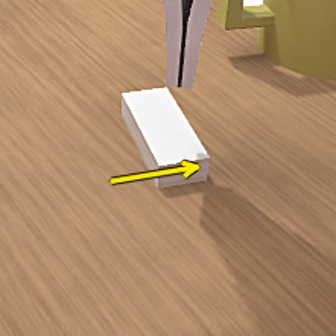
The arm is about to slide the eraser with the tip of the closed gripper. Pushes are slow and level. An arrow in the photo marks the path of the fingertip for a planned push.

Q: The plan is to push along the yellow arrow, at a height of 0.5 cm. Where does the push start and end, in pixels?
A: From (112, 181) to (196, 167)

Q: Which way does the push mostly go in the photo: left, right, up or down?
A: right

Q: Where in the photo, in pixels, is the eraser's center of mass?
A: (162, 134)

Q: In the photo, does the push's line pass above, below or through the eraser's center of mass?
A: Below it

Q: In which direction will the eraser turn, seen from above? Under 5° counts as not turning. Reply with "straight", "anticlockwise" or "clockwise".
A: anticlockwise
